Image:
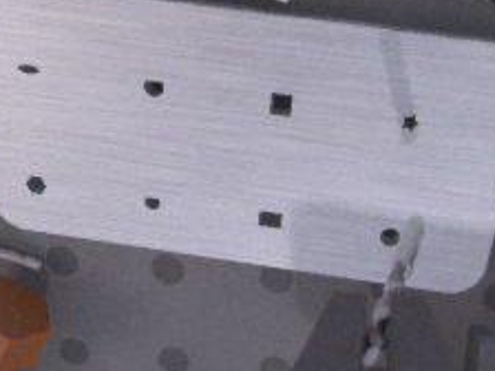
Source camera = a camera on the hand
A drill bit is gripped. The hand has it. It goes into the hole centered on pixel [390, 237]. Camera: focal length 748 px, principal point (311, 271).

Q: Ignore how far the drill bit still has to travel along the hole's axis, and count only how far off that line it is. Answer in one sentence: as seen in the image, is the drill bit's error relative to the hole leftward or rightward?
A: Its error is rightward.

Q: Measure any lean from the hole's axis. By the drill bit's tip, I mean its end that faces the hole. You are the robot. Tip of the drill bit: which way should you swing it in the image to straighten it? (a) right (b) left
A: b

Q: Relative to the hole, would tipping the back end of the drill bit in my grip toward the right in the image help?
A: Yes

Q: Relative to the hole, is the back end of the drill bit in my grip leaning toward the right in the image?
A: No

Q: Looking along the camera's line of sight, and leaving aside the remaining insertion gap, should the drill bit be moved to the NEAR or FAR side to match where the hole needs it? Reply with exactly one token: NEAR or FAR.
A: FAR
